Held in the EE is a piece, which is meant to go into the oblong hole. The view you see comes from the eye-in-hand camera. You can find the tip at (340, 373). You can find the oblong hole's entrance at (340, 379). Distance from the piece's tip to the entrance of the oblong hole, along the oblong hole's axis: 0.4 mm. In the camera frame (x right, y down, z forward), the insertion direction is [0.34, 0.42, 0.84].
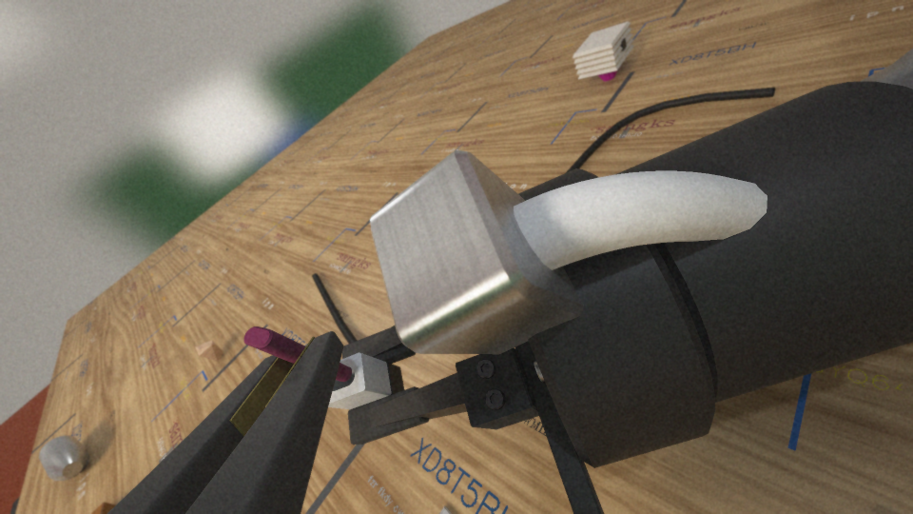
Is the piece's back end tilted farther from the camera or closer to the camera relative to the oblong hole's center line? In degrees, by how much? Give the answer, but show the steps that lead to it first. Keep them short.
If it were straight, the piece would be seen about 38° from end-on
It's seen about 40° from end-on
Its back end leans 40 - 38 = 2° farther from the camera, so its tip points closer to the camera
So: farther, 2°
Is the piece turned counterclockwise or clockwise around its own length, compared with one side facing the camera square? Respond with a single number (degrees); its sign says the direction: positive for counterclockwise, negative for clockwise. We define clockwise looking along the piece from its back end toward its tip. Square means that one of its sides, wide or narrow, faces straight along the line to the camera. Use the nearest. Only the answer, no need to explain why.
6
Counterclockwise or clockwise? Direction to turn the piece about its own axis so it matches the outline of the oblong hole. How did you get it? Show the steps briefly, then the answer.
Across its tip, its midline runs from (338, 379) to (343, 367)
Matched to the oblong hole, that would run from (340, 378) to (340, 367)
So it's rolled about 30° clockwise
So: counterclockwise
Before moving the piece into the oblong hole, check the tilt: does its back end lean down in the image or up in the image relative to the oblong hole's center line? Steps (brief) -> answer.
Tip at (340, 373)
30 mm back along its center line: (264, 339)
If it were straight, that would be at (260, 353)
The difference has a component of 14.5 px up in the image
At about 4.69 px/mm, that's 14.5 / 4.69 = 3.1 mm
Its back end leans asin(3.1 / 30) = 6° that way, so its tip points down in the image
So: up
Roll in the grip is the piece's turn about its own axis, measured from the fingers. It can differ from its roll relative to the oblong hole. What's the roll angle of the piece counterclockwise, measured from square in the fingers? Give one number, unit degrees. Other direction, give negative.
-30
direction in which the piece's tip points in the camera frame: [0.34, 0.51, 0.79]
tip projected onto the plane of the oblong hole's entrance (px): (341, 373)
